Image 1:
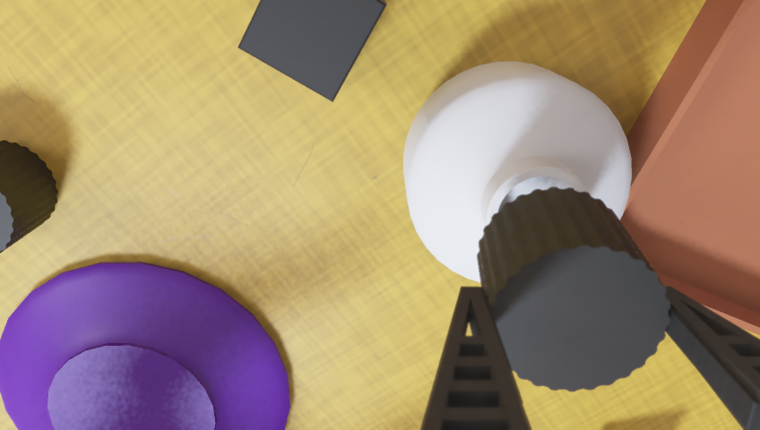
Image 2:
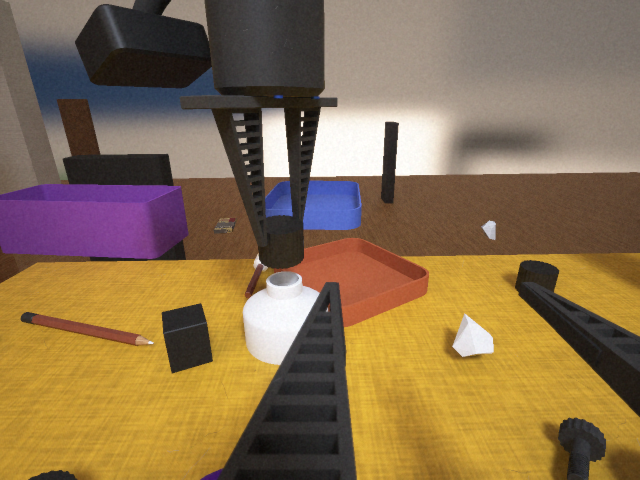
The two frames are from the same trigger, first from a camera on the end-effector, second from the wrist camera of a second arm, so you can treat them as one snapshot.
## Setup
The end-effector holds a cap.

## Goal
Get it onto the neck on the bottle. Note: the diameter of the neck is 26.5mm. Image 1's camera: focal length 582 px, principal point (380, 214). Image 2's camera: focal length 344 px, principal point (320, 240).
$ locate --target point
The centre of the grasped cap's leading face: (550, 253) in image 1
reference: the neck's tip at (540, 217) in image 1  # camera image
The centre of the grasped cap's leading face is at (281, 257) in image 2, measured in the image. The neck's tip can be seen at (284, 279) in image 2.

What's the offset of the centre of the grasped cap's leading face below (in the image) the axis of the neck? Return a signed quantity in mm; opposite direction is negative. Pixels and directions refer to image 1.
1

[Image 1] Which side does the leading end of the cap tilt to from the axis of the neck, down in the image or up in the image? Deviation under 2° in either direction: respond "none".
Up

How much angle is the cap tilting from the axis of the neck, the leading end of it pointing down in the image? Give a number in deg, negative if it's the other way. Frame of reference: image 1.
-4

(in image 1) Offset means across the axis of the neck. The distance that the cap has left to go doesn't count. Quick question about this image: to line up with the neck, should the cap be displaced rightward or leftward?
It should be displaced rightward.

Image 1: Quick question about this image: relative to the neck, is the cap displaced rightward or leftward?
It's displaced leftward.
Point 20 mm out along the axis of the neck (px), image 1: (563, 251)
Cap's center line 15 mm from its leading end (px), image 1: (564, 290)
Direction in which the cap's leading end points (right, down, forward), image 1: [0.07, -0.43, 0.90]
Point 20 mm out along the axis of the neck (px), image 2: (282, 254)
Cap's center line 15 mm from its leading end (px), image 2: (280, 238)
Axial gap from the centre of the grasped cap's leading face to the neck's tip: 19 mm
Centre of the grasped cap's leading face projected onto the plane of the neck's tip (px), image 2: (282, 280)
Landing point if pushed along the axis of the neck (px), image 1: (529, 221)

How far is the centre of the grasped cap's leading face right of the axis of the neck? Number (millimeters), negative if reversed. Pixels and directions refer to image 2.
-1
